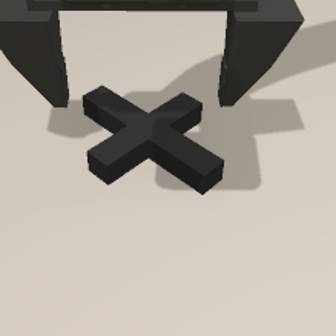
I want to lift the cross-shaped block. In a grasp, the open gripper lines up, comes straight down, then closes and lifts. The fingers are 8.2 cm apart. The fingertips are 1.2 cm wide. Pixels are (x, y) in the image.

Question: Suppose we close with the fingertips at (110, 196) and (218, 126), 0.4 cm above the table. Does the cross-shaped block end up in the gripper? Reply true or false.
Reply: true
